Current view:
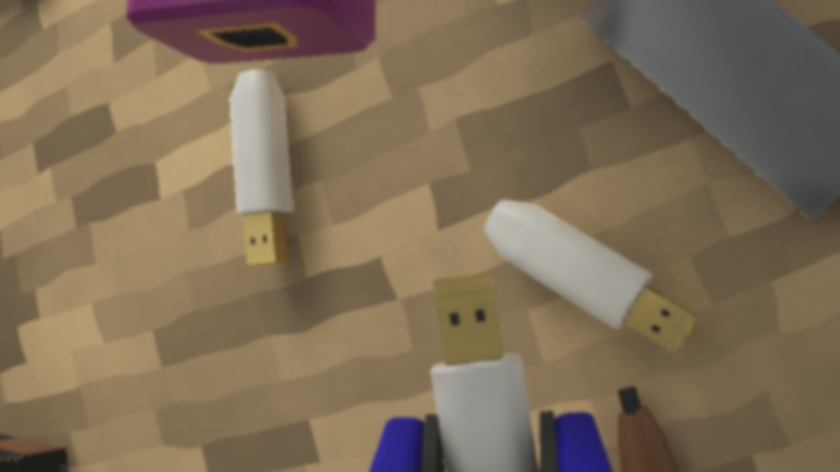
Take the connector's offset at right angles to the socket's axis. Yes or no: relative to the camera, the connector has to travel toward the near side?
Yes
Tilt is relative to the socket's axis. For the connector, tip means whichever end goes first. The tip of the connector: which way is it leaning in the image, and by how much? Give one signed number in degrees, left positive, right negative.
6°
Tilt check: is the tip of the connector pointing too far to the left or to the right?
left
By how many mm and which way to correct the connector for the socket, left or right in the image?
27 mm left
